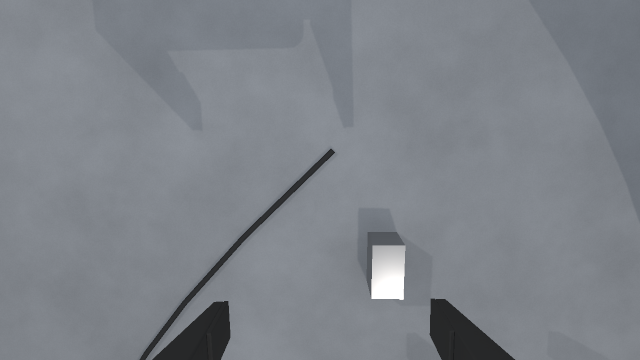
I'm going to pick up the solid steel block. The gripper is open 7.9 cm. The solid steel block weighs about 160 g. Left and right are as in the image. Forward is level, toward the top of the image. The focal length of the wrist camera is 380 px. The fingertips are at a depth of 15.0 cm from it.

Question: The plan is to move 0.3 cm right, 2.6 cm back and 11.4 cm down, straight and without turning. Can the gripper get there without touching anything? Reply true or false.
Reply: false
